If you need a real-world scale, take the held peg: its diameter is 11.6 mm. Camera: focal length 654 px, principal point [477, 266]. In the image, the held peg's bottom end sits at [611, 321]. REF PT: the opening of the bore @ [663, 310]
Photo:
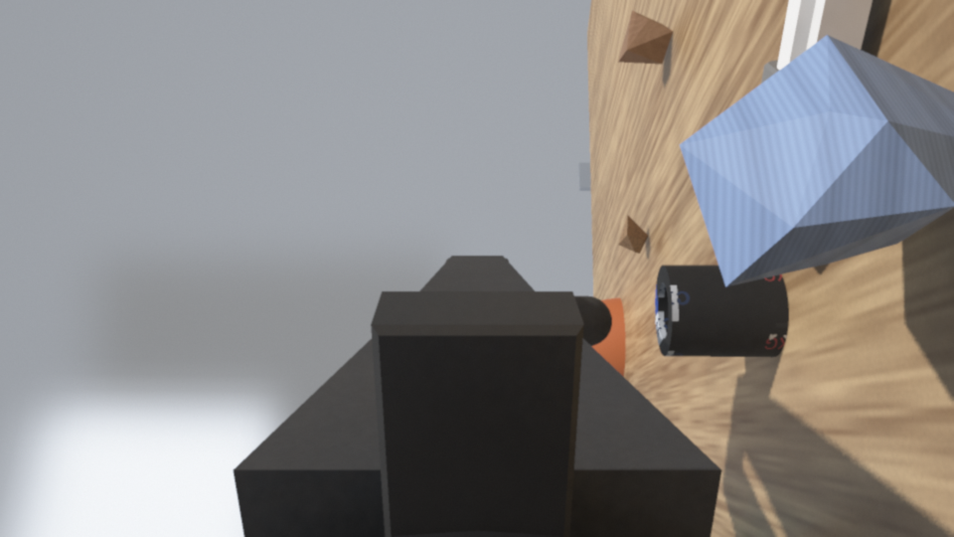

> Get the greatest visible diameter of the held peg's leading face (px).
10 px
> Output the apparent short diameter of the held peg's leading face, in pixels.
2 px
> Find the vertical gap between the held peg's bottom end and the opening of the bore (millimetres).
11.1 mm
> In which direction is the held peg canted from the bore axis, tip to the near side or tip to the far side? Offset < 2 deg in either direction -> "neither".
Far side
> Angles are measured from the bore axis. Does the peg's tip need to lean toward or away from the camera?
It needs to lean toward the camera.
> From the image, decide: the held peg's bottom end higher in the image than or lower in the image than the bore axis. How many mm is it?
Lower, 2.4 mm
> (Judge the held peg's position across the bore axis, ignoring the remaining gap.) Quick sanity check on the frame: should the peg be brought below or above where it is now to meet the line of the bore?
Above
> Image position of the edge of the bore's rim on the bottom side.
[663, 338]
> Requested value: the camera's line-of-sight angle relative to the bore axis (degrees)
80 deg
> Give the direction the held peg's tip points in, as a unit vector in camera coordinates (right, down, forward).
[1.00, 0.00, 0.00]
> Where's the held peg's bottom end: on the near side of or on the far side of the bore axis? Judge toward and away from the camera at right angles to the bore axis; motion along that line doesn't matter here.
Far side
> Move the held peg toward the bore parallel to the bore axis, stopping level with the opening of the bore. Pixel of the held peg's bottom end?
[661, 321]
